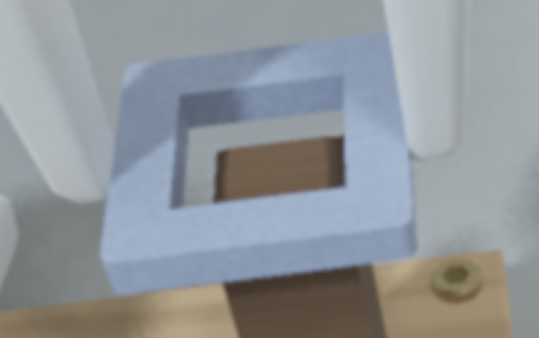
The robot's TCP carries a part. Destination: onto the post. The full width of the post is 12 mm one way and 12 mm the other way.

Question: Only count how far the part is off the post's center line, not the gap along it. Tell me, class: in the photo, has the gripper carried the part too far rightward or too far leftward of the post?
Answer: It has carried it too far leftward.
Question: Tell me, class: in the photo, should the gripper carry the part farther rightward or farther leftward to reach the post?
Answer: It should carry it farther rightward.
